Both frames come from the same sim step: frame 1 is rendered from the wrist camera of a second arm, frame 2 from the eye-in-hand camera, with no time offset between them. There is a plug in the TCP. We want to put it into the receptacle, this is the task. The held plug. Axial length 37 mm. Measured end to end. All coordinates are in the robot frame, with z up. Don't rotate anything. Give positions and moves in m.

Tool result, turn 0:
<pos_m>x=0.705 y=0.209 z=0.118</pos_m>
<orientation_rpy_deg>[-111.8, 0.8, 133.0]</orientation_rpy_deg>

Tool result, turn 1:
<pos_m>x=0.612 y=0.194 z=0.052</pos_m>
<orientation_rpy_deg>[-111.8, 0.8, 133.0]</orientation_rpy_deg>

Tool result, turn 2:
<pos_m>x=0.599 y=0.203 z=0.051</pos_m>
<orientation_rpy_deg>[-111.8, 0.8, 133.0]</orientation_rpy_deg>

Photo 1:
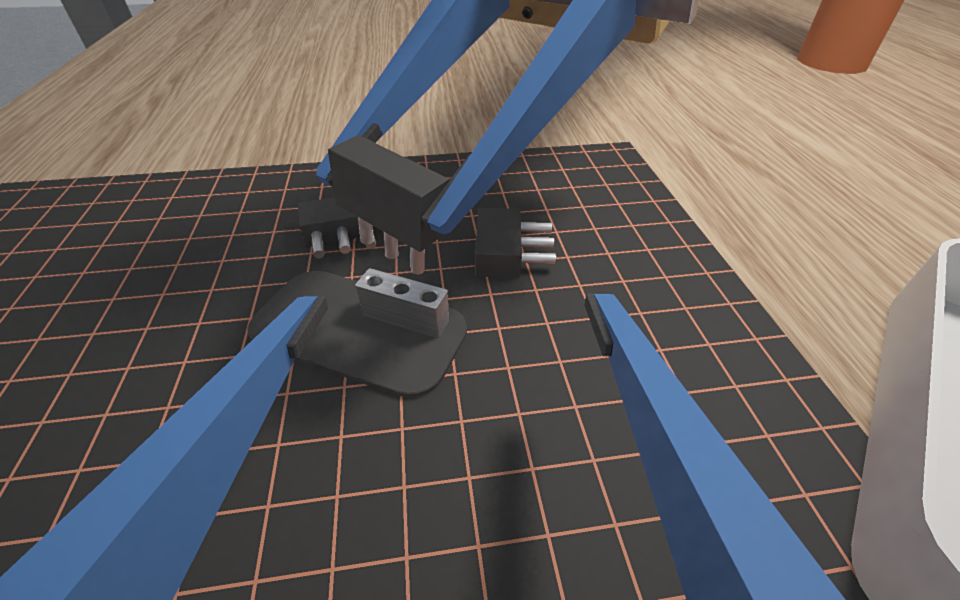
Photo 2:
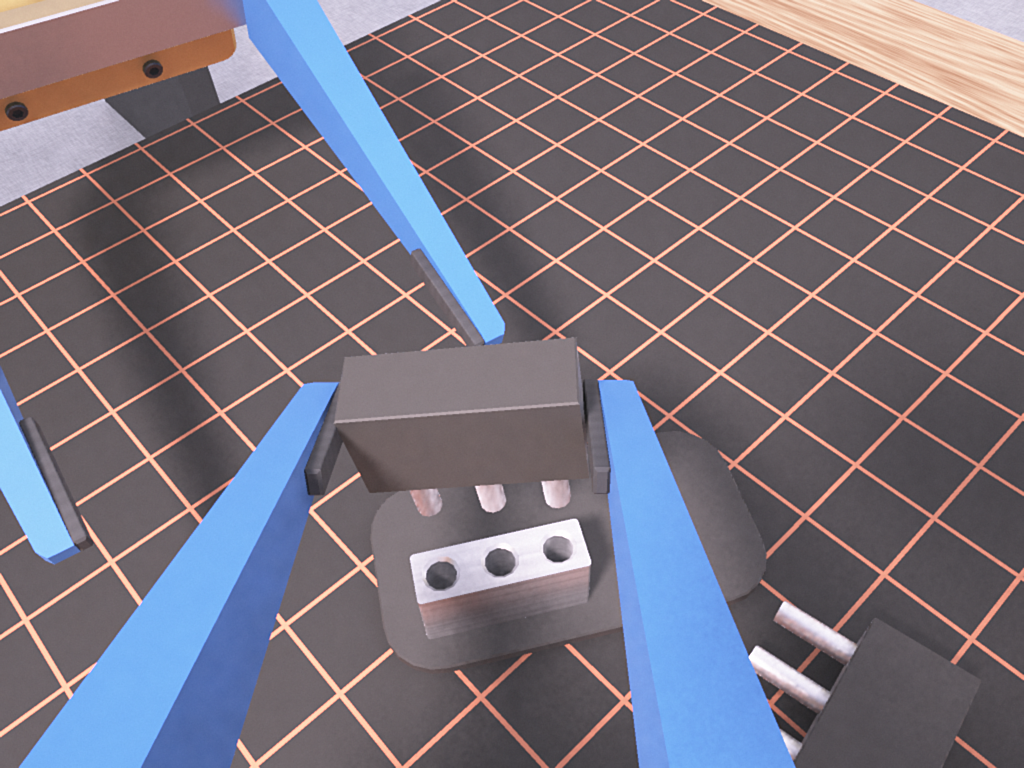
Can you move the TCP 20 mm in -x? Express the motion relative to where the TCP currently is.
x=-0.020 y=0.000 z=0.000

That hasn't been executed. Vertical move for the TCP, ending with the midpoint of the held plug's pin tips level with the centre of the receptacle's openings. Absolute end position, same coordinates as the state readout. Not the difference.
x=0.599 y=0.203 z=0.033
